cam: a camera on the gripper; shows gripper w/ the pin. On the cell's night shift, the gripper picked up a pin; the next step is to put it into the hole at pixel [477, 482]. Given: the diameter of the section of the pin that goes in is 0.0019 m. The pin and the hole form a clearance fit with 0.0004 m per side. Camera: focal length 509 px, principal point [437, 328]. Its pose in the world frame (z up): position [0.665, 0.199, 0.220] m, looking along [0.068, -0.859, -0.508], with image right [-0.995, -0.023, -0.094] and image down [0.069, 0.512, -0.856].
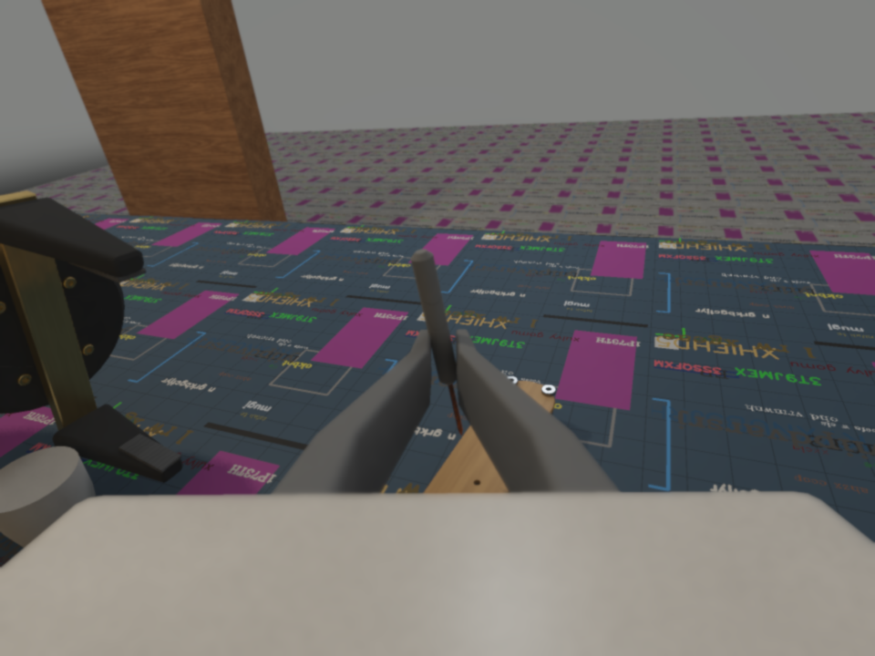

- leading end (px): [461, 435]
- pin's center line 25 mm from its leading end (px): [450, 383]
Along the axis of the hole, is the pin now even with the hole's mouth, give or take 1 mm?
no
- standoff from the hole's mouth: 18.5 mm
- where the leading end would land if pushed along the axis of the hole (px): [464, 469]
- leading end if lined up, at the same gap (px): [474, 447]
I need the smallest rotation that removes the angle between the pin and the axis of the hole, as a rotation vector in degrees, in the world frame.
[-1, -6, 0]
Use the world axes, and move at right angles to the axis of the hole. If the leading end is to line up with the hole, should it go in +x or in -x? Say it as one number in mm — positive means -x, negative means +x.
4.6
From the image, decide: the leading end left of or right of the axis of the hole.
left
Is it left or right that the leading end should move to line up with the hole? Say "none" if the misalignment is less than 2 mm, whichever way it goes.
right
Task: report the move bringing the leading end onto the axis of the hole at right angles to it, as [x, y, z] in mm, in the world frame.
[-4.6, 7.0, 0.0]
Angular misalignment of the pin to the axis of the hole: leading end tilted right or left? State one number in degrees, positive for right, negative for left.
6
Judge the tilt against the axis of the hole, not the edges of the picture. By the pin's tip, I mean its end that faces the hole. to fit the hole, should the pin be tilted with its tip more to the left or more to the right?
left
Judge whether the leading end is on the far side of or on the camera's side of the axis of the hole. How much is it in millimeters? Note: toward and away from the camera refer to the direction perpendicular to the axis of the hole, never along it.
7.2 mm to the far side
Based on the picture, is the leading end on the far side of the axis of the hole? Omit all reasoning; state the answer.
yes
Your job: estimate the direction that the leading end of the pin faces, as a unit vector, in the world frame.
[-0.10, 0.01, -1.00]
